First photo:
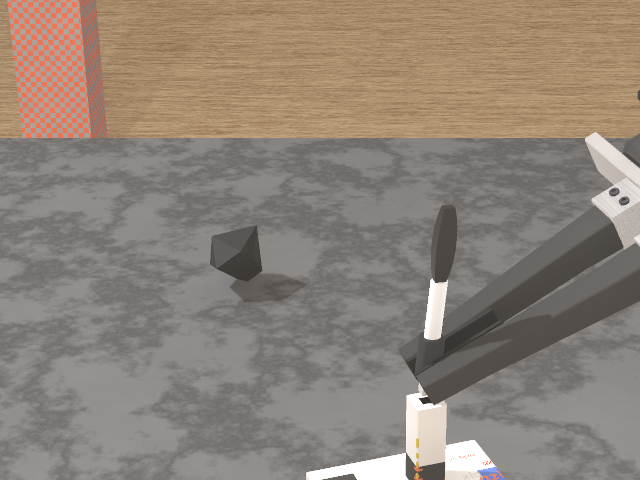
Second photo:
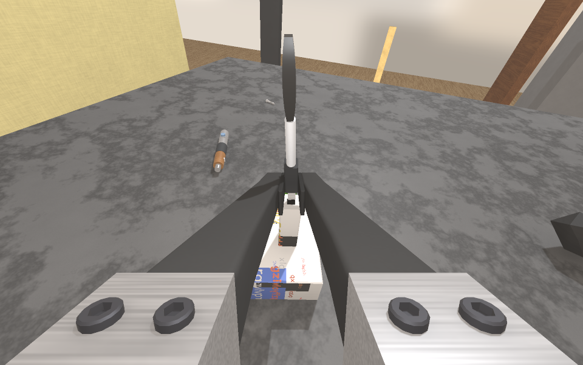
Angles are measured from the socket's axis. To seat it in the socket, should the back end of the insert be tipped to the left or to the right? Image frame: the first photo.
left

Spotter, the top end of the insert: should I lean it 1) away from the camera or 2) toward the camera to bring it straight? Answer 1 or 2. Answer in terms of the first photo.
1

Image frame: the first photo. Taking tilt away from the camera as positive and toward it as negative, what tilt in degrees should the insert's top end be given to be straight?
+3°

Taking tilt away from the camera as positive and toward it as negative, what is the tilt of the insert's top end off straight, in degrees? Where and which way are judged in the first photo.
-3°
